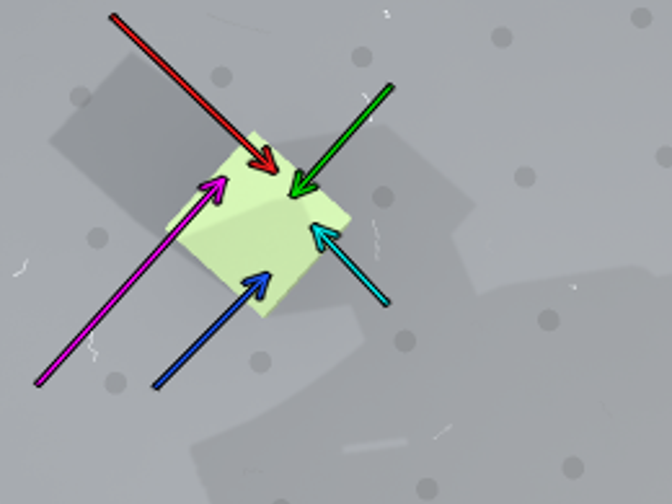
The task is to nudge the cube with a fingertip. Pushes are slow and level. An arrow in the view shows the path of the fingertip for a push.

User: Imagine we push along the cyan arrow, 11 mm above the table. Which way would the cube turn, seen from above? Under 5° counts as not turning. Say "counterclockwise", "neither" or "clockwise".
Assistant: counterclockwise
